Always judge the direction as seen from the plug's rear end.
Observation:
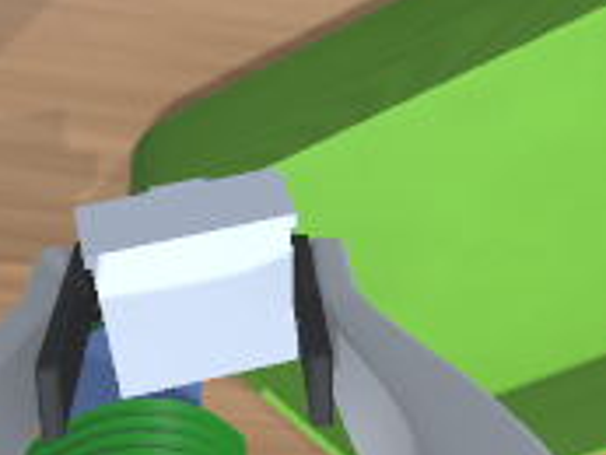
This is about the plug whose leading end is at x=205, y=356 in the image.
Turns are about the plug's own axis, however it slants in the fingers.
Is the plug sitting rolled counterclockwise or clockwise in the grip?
counterclockwise
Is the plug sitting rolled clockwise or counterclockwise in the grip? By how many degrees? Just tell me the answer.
counterclockwise, 11 degrees
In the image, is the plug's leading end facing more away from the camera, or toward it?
away
